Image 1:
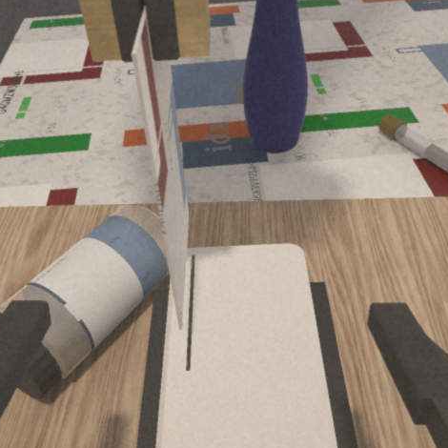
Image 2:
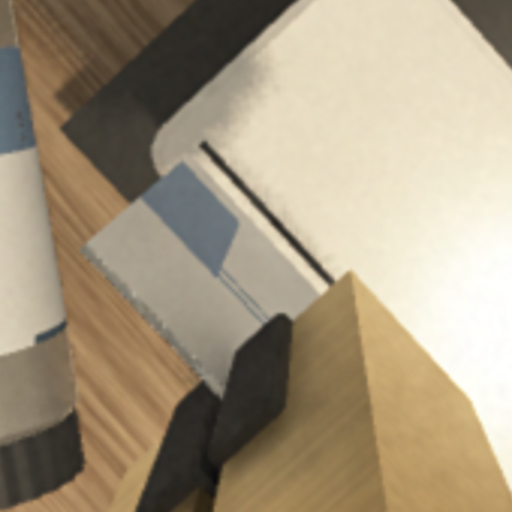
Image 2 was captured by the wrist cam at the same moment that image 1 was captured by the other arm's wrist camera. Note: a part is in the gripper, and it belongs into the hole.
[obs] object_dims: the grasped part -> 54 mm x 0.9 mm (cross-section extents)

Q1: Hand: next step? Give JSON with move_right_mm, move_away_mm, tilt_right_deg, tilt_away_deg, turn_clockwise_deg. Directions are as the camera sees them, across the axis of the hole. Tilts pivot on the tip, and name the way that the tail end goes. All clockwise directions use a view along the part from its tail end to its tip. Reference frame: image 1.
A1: {"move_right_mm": 0.1, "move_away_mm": -0.2, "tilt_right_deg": 0, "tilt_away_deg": 0, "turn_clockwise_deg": 0}
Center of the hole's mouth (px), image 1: (190, 307)
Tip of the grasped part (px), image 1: (184, 266)
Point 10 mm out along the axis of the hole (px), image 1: (188, 288)
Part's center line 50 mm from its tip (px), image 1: (166, 139)
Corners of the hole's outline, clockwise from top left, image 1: (191, 256), (195, 256), (190, 368), (185, 368)
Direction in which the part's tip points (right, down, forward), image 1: [0.04, 0.72, 0.69]
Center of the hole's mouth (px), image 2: (315, 266)
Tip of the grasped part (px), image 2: (313, 290)
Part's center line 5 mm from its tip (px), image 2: (313, 297)
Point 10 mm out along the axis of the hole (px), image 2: (315, 276)
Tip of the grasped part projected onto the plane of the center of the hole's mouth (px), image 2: (314, 266)
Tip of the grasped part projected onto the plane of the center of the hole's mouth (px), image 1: (190, 306)
